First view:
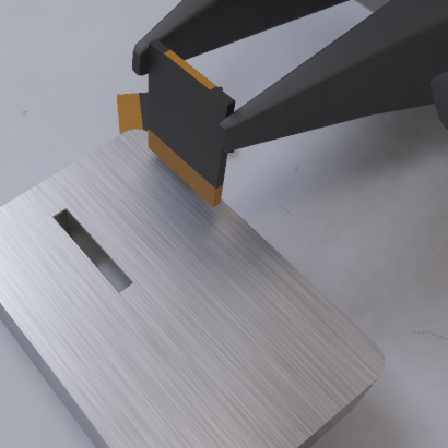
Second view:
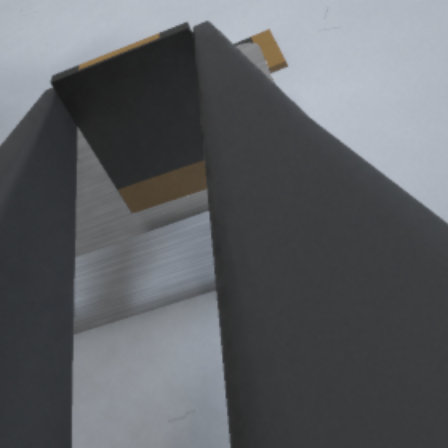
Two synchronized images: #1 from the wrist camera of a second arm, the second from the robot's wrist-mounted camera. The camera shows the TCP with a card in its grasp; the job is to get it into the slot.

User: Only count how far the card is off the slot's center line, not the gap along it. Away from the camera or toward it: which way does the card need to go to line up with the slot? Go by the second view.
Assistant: away
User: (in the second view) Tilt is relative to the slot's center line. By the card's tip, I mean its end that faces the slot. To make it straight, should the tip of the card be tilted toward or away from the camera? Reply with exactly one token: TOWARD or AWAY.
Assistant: TOWARD
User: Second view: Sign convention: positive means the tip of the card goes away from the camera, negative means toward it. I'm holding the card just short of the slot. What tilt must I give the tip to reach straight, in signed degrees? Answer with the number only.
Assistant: -2
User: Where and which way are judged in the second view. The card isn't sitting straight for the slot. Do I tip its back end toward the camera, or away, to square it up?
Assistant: Away
